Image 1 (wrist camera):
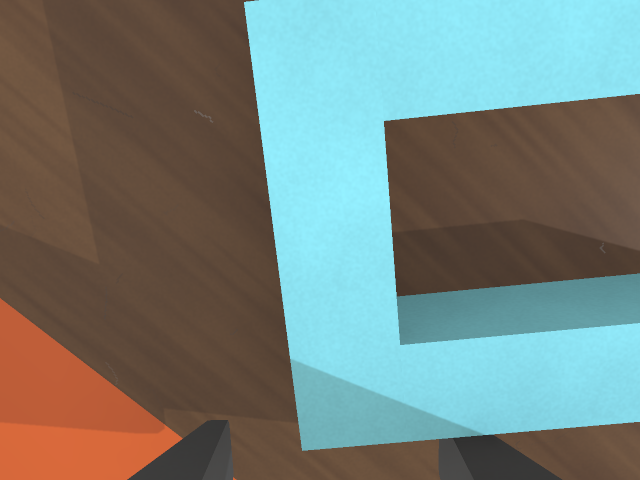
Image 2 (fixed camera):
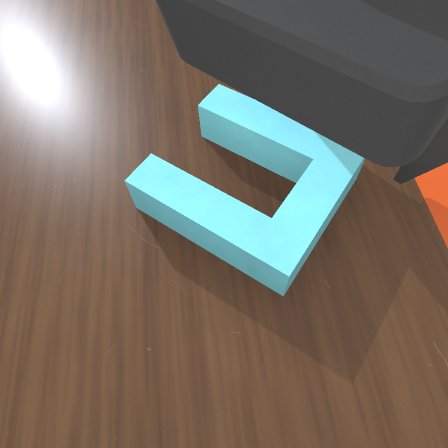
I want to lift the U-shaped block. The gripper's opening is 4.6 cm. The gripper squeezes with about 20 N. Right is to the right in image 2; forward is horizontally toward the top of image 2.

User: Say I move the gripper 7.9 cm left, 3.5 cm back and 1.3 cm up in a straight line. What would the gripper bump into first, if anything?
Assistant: The U-shaped block
